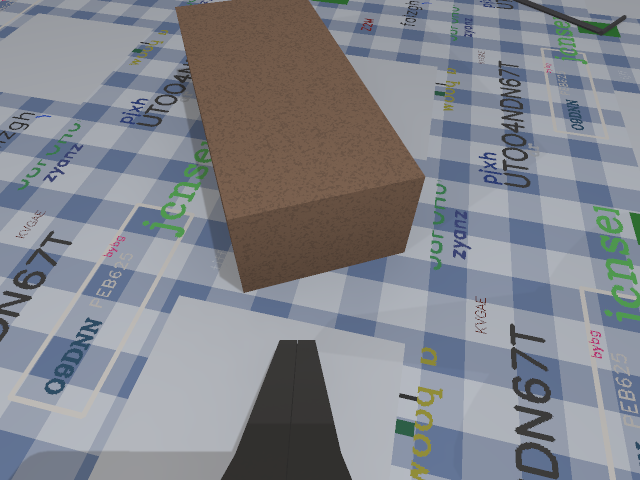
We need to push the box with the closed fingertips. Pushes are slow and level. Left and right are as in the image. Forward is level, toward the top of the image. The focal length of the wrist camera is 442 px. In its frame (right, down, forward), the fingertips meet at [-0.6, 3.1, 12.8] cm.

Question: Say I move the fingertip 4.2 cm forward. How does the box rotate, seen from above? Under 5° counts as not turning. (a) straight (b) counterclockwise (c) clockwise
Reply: a
